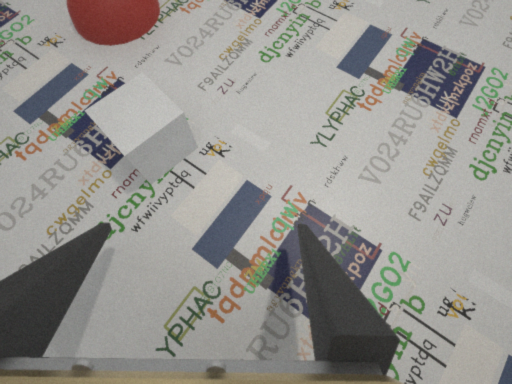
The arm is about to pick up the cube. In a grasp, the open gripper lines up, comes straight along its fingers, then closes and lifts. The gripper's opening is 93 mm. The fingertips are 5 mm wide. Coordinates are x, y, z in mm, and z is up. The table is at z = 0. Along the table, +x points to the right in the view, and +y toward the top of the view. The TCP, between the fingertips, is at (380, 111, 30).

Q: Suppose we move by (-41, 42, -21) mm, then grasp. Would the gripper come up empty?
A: Yes

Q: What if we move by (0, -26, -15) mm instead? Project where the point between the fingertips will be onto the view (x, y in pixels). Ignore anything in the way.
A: (205, 282)

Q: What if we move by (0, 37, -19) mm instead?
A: (213, 173)
